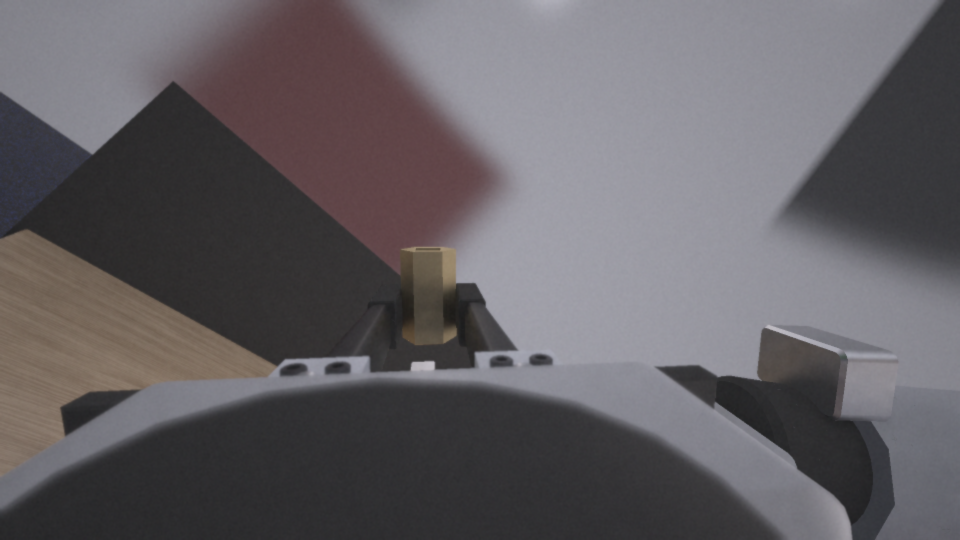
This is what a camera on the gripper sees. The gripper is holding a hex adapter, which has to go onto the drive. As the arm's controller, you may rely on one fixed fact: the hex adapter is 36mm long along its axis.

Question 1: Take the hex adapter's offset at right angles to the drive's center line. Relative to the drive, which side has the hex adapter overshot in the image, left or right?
Right
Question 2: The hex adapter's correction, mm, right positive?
-3.0 mm
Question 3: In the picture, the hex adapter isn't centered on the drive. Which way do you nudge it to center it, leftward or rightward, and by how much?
Leftward, 3.0 mm
